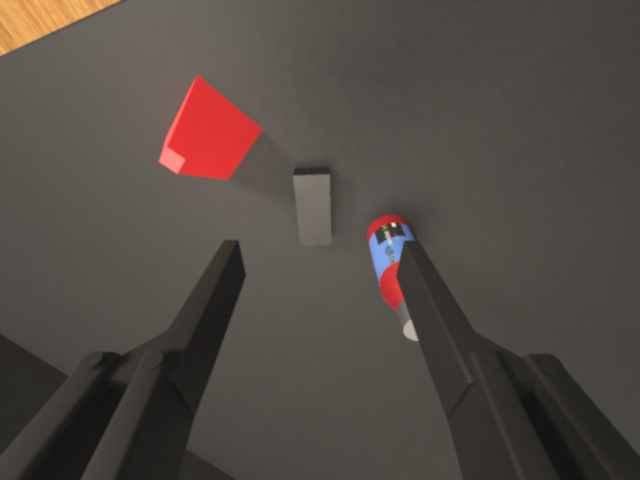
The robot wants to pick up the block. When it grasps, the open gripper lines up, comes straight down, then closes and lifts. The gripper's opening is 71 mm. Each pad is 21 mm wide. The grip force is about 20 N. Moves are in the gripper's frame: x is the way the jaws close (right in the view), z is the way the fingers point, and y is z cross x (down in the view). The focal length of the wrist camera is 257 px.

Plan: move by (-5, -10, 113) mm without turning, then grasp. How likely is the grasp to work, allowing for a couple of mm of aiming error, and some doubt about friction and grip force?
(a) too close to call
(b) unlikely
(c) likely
a

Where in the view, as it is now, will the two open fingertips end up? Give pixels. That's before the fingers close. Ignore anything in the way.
(270, 159) and (360, 160)

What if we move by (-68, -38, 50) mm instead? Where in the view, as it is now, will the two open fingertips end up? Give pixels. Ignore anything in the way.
(125, 143) and (259, 143)

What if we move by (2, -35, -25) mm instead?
(208, 218) and (449, 219)

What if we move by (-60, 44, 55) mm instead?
(189, 257) and (287, 258)

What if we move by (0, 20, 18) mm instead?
(257, 266) and (385, 267)
